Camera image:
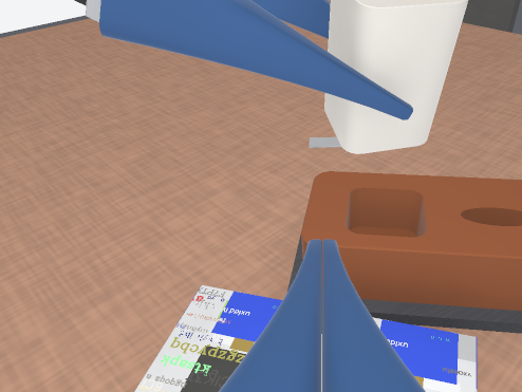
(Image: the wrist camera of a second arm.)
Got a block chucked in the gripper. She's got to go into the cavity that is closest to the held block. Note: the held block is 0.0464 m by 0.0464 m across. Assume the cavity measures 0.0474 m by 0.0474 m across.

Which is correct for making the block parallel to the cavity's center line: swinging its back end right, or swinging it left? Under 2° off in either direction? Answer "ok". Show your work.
Leading end at [374, 122]
50 mm back along its center line: [391, 24]
If it were straight, that would be at [381, 17]
The difference has a component of 10.3 px right
At about 2.29 px/mm, that's 10.3 / 2.29 = 4.5 mm
Its back end leans asin(4.5 / 50) = 5° that way, so its leading end points left
So: Left
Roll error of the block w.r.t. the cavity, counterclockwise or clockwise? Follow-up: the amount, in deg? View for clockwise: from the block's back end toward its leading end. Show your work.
Across its leading end, its midline runs from [332, 128] to [414, 117]
Matched to the cavity, that would run from [330, 117] to [418, 127]
So it's rolled about 22° counterclockwise
So: 22° counterclockwise
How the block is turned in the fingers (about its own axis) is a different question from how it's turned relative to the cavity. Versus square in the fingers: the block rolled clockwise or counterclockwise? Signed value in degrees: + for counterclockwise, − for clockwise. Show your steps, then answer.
Across its leading end, its midline runs from [332, 128] to [414, 117]
Square in the fingers, that would run from [330, 118] to [418, 127]
So it's rolled about 21° counterclockwise
So: +21
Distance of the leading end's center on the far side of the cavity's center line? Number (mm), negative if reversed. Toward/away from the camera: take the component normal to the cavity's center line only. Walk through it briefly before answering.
Leading end at [374, 122], cavity at [386, 210]
Gap along the axis ≈ 56.9 mm
Pushed straight in, it lands at [368, 209]
Its miss has a component of 0.3 px farther from the camera
Scale that way ≈ 0.98 px/mm
Offset = 0.3 / 0.98 = 0.3 mm
So: +0.3
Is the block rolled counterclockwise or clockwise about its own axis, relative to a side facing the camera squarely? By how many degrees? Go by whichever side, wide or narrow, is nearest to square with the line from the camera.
25° counterclockwise
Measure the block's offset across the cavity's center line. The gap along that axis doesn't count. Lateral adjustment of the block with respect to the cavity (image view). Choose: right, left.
Right
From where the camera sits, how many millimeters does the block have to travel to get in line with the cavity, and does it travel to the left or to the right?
10.8 mm, to the right
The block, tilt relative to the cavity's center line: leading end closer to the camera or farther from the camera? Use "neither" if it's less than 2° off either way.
Farther
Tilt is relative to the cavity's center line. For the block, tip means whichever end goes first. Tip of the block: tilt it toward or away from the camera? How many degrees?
Toward, 9°
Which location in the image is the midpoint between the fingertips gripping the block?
[406, 85]
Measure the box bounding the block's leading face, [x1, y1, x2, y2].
[320, 93, 432, 156]
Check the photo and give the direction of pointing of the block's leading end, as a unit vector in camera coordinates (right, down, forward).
[-0.05, 0.61, 0.79]
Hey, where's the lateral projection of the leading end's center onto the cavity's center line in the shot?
[395, 123]
